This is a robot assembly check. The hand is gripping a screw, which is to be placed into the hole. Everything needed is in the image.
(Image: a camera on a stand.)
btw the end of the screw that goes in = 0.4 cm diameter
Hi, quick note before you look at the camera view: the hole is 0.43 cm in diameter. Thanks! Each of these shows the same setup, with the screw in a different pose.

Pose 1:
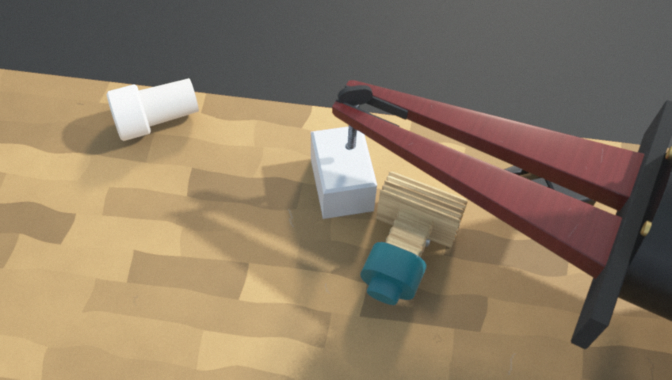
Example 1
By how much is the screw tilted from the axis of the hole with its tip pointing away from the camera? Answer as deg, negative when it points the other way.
0
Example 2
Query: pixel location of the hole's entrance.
(349, 146)
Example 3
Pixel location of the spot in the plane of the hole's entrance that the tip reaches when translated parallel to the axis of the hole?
(350, 156)
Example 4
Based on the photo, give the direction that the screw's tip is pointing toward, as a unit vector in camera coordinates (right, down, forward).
[-0.02, 0.53, 0.85]

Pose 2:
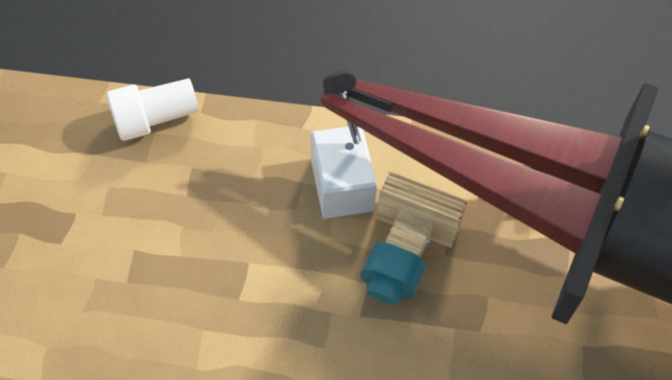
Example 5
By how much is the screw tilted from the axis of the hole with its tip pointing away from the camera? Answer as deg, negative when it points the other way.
-9
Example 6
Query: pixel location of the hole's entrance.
(349, 146)
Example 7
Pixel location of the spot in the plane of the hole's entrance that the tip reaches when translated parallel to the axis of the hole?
(357, 145)
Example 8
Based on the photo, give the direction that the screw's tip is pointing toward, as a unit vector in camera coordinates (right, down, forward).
[0.23, 0.65, 0.72]

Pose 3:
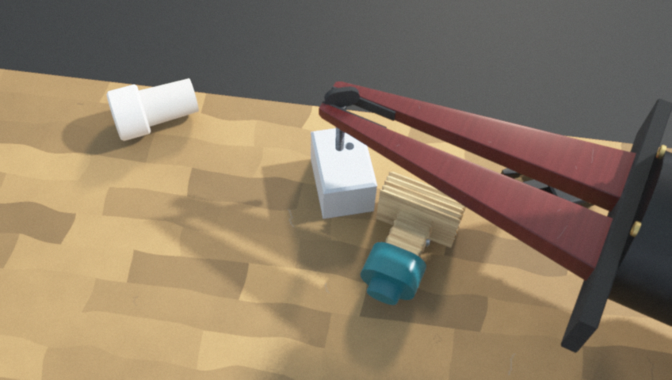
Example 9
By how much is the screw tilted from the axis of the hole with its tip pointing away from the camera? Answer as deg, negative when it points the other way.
0
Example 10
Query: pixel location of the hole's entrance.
(349, 146)
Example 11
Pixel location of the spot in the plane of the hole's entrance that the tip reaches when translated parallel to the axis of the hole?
(338, 161)
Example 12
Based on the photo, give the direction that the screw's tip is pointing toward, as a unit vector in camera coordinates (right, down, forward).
[-0.02, 0.53, 0.85]

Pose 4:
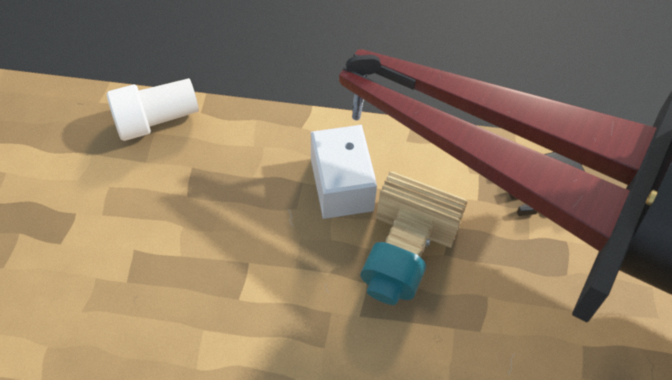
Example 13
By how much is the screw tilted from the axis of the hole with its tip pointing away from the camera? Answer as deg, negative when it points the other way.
1
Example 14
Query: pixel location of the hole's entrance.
(349, 146)
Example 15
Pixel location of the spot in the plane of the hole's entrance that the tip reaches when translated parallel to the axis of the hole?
(354, 138)
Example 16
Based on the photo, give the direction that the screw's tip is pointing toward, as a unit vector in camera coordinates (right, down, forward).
[-0.06, 0.51, 0.86]

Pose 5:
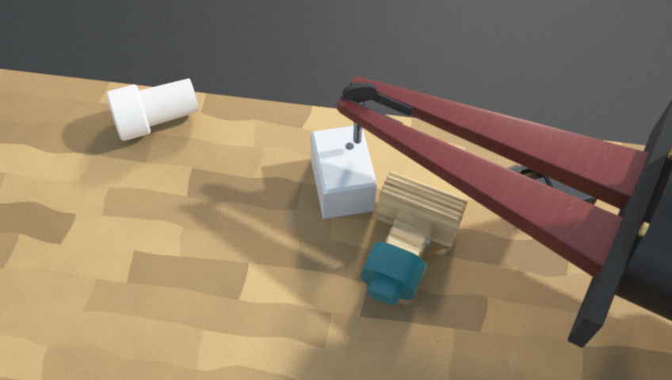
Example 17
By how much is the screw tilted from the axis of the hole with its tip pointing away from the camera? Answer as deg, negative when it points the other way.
2
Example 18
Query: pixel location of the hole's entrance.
(349, 146)
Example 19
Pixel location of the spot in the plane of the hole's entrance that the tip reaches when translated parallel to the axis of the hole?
(356, 149)
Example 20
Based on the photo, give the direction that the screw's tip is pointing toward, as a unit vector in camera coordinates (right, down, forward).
[0.00, 0.50, 0.87]

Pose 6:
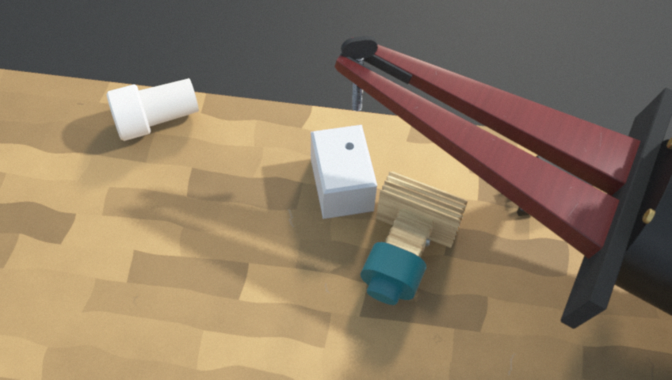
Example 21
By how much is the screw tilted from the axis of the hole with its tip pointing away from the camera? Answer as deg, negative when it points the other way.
-3
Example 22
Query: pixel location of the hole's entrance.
(349, 146)
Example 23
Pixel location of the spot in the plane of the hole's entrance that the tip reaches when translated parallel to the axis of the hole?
(353, 148)
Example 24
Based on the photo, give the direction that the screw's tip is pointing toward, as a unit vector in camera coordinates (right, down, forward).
[0.00, 0.57, 0.82]

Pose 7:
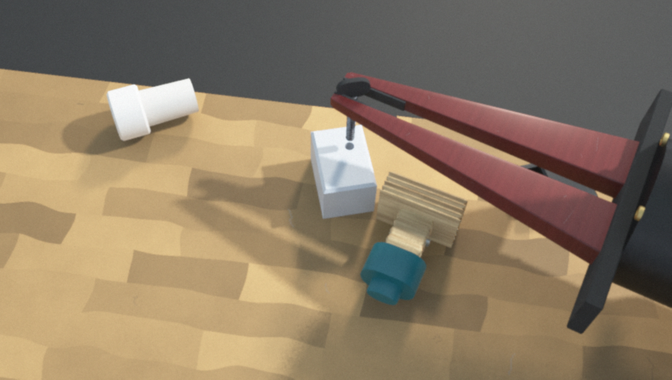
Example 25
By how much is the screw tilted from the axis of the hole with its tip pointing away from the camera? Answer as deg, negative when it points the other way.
0
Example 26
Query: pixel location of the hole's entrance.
(349, 146)
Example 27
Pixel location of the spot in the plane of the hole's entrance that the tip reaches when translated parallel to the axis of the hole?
(349, 146)
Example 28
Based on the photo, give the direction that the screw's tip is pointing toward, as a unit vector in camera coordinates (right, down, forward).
[-0.02, 0.53, 0.85]

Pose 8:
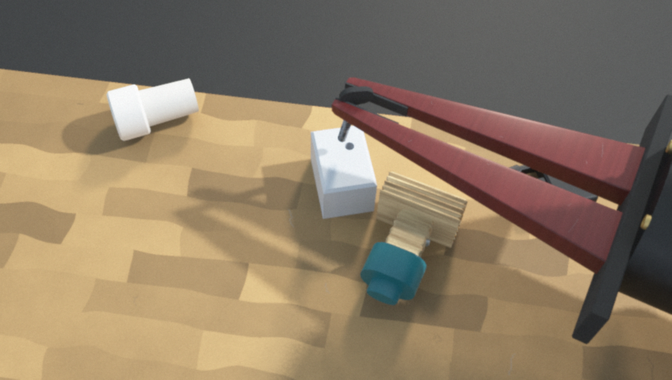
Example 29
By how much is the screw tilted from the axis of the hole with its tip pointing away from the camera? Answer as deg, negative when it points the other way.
5
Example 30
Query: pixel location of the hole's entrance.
(349, 146)
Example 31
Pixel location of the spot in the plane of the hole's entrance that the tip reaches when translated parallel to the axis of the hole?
(341, 148)
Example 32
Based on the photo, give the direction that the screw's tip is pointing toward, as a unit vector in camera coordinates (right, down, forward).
[-0.16, 0.43, 0.89]
